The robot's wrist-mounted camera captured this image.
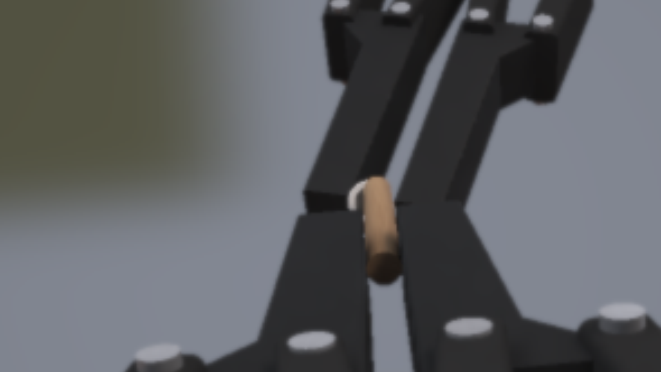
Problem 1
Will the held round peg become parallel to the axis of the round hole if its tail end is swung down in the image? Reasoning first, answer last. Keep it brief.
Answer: Tip at [377, 190]
30 mm back along its center line: [381, 233]
If it were straight, that would be at [360, 153]
The difference has a component of 77.3 px down in the image
At about 6.2 px/mm, that's 77.3 / 6.2 = 12.5 mm
Its tail end leans asin(12.5 / 30) = 25° that way, so its tip points up in the image
So: No
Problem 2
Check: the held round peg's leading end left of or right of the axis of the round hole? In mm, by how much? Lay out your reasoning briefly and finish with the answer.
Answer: Tip at [377, 190], round hole at [369, 201]
Gap along the axis ≈ 2.3 mm
Pushed straight in, it lands at [378, 192]
Its miss has a component of 9.0 px right
Scale that way ≈ 5.35 px/mm
Offset = 9.0 / 5.35 = 1.7 mm
So: Right, 1.7 mm
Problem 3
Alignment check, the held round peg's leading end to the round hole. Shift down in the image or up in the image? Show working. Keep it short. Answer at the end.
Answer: Tip at [377, 190], round hole at [369, 201]
Gap along the axis ≈ 2.3 mm
Pushed straight in, it lands at [378, 192]
Its miss has a component of 8.7 px up in the image
Scale that way ≈ 5.27 px/mm
Offset = 8.7 / 5.27 = 1.7 mm
So: Down
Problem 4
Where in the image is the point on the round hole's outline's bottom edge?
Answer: [369, 216]
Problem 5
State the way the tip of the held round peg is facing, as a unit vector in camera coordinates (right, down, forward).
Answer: [-0.01, -0.28, 0.96]
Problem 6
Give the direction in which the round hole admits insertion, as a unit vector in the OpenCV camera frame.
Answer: [0.10, 0.15, 0.98]
